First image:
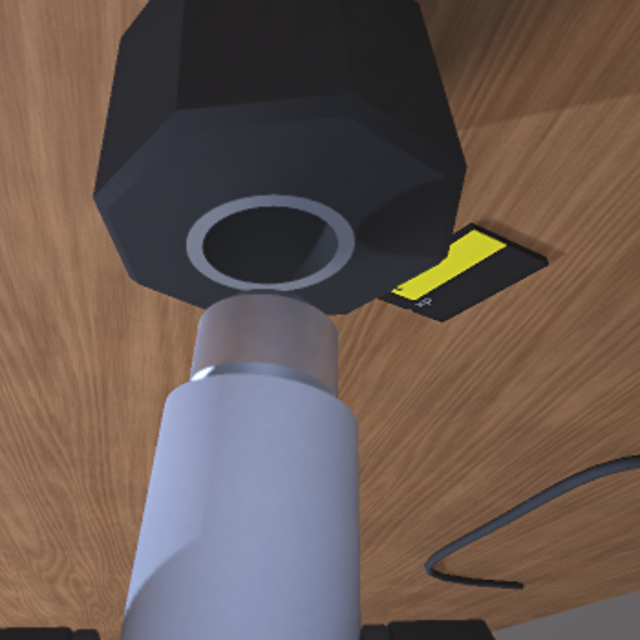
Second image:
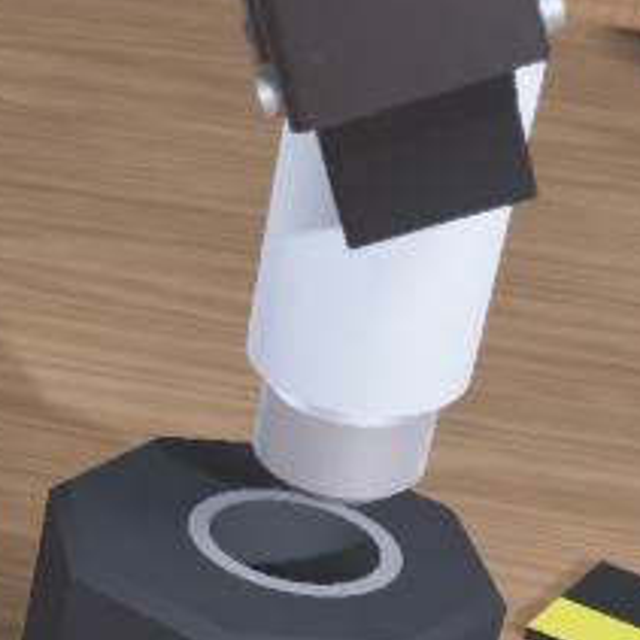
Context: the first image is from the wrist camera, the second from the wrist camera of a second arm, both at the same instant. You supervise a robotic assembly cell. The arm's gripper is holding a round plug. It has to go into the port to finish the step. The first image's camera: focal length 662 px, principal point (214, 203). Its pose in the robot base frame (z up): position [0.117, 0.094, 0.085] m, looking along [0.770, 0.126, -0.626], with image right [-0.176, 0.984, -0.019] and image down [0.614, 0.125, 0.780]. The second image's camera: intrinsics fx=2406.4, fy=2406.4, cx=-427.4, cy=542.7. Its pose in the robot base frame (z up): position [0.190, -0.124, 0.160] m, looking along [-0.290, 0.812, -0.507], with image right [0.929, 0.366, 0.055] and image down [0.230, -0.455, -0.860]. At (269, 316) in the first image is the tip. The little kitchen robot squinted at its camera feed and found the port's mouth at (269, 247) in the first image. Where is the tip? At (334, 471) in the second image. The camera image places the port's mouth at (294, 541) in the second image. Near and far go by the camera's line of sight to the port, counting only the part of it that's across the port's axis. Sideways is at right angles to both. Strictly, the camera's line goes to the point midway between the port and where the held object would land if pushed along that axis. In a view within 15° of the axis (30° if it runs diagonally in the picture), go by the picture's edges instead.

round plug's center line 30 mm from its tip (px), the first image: (245, 577)
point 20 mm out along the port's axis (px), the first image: (275, 391)
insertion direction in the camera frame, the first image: [0.02, -0.78, 0.63]
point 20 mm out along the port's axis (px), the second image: (334, 373)
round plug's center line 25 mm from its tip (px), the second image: (377, 262)
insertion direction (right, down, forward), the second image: [-0.05, 0.86, 0.51]
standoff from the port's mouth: 0.9 cm
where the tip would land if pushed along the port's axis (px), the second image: (316, 545)
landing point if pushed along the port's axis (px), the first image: (267, 257)
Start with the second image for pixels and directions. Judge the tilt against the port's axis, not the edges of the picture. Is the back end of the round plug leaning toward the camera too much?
Yes
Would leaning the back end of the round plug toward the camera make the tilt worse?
Yes
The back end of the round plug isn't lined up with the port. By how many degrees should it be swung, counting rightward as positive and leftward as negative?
+1.8°
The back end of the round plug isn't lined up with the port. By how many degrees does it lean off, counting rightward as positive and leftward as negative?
-1.8°
